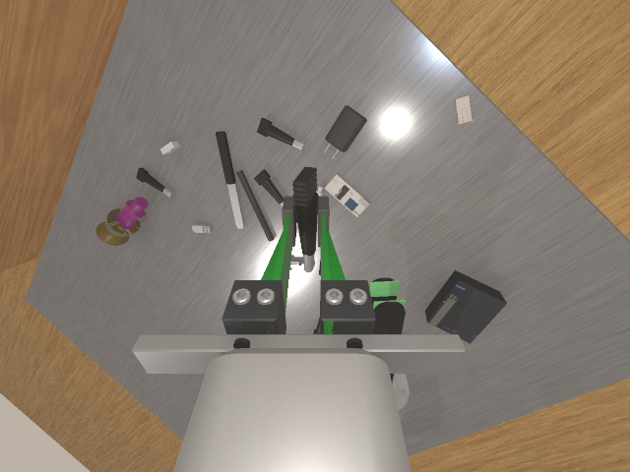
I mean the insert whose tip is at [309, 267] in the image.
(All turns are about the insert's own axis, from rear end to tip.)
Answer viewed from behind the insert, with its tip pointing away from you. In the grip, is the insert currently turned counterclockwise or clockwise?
Clockwise
